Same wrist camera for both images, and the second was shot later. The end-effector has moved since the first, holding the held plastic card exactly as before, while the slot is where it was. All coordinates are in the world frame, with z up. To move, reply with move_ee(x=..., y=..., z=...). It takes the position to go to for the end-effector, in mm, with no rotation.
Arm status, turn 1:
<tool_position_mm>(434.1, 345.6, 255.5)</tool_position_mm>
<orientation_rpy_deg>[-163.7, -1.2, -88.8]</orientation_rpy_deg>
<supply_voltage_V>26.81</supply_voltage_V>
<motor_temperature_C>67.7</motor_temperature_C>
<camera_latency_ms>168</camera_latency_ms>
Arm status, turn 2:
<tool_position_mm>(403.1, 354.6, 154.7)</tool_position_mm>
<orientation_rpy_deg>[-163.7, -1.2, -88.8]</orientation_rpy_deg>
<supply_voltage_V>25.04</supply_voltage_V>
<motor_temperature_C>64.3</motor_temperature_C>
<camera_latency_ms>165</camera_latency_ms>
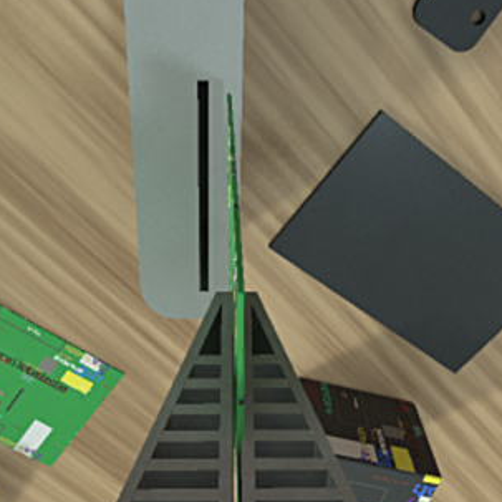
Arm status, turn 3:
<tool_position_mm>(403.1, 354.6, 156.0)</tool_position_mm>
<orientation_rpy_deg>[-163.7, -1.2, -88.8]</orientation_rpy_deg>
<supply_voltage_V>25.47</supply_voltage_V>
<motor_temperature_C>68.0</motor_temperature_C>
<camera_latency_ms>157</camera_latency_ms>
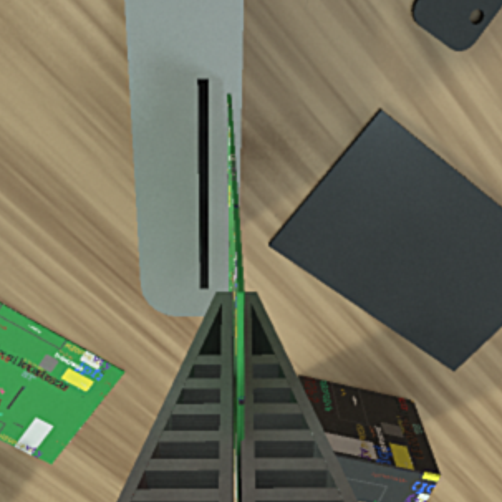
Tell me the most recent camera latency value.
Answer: 157 ms

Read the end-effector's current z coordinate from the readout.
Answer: 156.0
